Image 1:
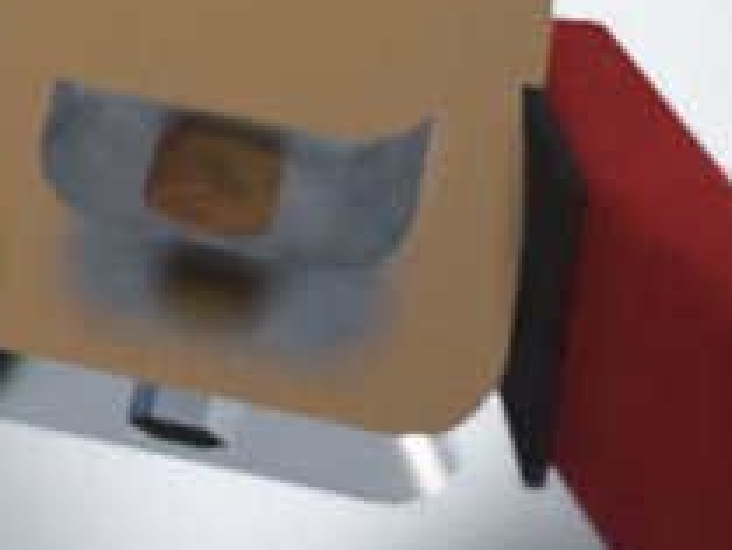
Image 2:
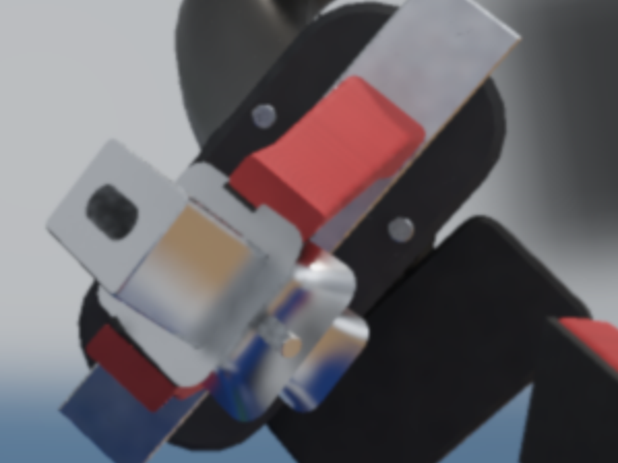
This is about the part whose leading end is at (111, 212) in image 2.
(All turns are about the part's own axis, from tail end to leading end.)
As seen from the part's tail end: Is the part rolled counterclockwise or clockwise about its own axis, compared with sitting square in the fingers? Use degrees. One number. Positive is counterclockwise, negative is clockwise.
-8

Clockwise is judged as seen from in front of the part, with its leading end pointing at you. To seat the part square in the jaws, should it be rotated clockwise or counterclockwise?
clockwise
